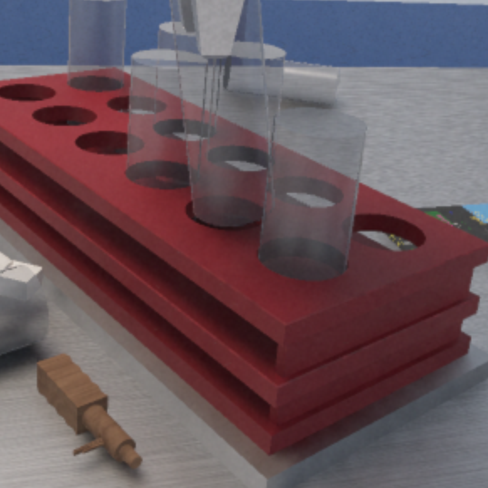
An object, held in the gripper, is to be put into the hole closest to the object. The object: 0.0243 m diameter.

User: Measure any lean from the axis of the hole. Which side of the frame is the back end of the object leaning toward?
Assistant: Left

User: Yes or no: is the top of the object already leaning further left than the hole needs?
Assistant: yes

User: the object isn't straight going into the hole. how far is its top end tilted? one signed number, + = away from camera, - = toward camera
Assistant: -2°

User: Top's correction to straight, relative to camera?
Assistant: 2° away from the camera.

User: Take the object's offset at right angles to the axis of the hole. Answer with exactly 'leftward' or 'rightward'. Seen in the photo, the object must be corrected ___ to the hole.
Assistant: leftward

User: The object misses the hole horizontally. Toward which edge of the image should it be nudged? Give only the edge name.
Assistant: left

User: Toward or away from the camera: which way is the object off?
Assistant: Toward the camera

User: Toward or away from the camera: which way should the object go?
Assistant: Away from the camera

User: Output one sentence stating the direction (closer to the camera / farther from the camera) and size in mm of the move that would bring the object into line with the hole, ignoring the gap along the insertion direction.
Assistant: Move it 4.3 mm farther from the camera.
